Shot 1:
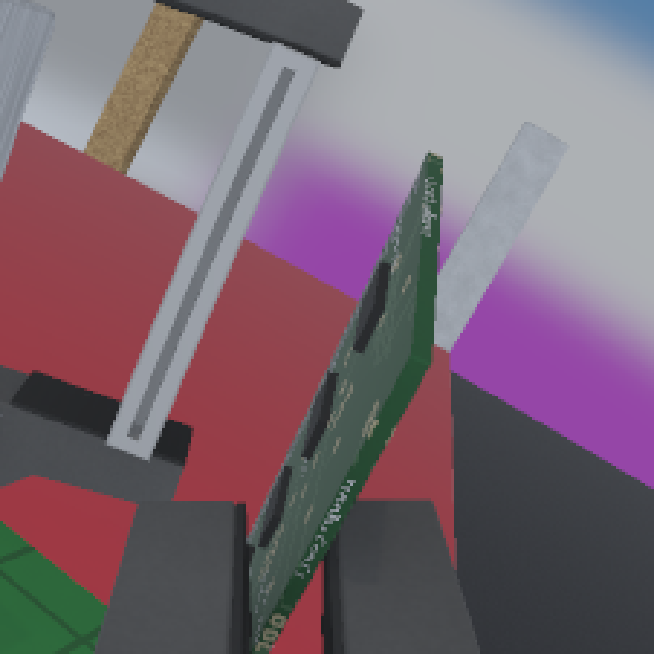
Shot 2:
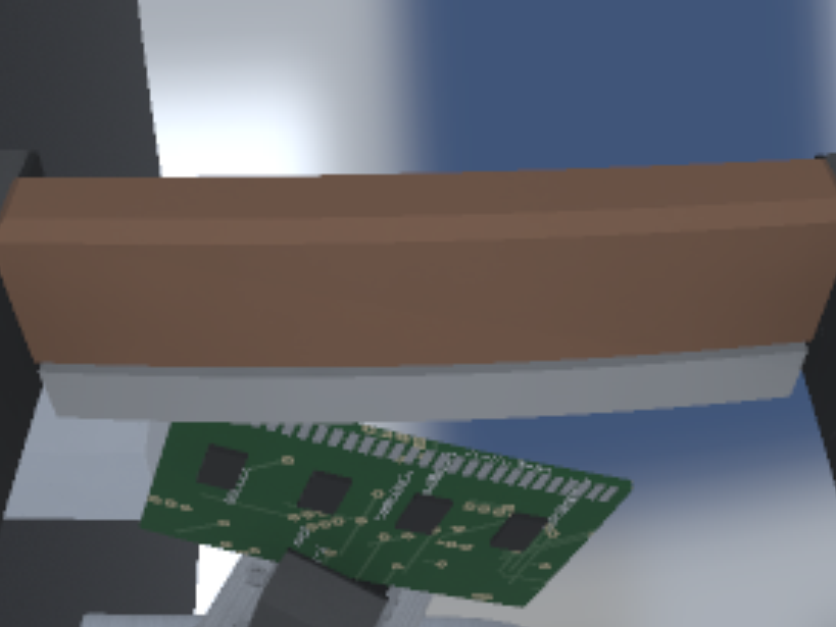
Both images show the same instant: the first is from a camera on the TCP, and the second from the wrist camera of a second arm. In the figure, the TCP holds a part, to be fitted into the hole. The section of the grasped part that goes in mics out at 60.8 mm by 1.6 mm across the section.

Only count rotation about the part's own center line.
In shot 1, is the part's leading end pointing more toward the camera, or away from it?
away

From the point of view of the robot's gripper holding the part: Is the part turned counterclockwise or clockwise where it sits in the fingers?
clockwise

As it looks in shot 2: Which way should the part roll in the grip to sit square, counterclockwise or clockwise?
clockwise

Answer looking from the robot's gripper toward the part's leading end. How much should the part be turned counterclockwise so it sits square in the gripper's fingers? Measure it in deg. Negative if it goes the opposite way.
19.4

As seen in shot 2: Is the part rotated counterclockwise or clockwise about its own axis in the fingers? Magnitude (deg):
counterclockwise, 19.4°
